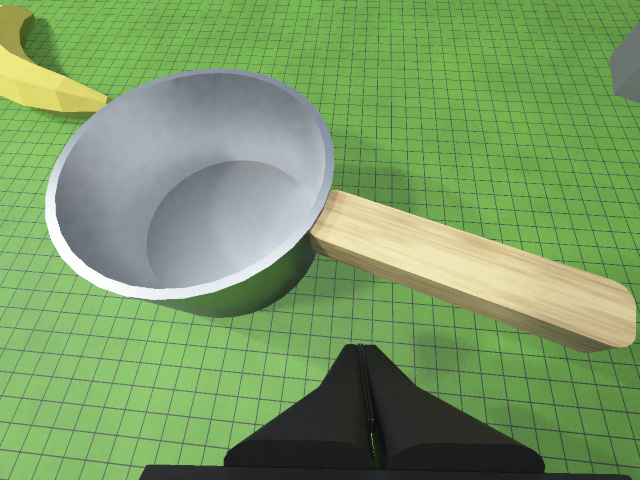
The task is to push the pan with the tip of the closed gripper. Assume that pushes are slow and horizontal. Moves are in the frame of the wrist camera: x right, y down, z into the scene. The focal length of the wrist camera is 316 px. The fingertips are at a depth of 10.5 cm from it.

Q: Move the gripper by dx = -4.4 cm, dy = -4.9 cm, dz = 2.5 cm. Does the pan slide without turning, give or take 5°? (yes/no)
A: yes
